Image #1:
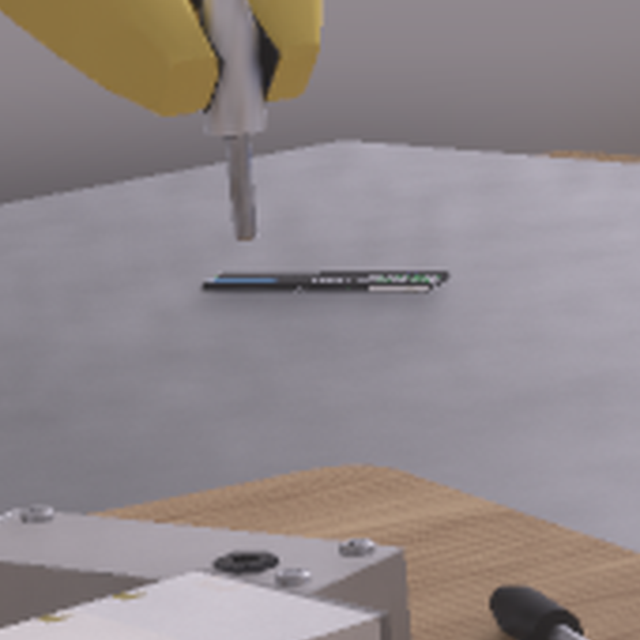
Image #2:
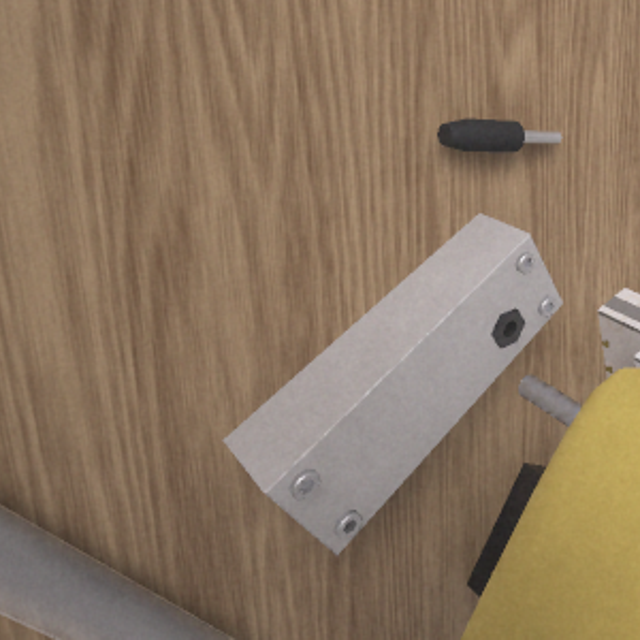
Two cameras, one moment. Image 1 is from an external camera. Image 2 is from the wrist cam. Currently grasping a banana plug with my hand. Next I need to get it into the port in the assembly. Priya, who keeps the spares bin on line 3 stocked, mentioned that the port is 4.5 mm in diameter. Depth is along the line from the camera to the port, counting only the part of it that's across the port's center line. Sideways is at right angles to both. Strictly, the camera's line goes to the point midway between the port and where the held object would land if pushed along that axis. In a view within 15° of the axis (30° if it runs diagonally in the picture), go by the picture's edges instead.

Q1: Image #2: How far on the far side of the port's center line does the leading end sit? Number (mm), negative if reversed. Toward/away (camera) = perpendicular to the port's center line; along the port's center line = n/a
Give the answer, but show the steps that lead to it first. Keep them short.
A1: Image #2: leading end at (524, 383), port at (510, 329)
Image #1: leading end at (246, 239), port at (245, 559)
Let g be the gap along the axis, d the offset away from image #2's camera, and s the offset downward in image #2
s ≈ 7.8 mm
In image #2 it looks 7.1 mm out along the axis: 0.75 g + 0.67 d - 0.02 s = 7.1
In image #1 it looks 53.1 mm out along the axis: 0.97 g - 0.25 d + 0.08 s = 53.1
Solving: g = 44.2 mm, d = -38.6 mm
=> -38.6
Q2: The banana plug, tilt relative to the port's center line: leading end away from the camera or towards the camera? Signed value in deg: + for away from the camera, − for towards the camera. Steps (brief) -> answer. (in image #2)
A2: Leading end at (524, 383)
10 mm back along its center line: (564, 408)
If it were straight, that would be at (564, 408)
The difference has a component of 0.0 px towards the camera
At about 3.39 px/mm, that's 0.0 / 3.39 = 0.0 mm
Its back end leans asin(0.0 / 10) = 0° that way
=> 0
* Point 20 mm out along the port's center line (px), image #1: (233, 437)
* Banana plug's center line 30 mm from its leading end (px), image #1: (229, 57)
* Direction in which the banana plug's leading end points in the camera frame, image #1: [0.07, 0.94, 0.32]
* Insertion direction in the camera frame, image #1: [0.07, 0.94, 0.32]
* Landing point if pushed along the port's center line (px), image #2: (391, 299)
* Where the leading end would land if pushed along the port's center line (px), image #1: (269, 497)
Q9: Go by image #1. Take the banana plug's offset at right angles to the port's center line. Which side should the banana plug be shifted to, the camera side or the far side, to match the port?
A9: The camera side, 39.3 mm.
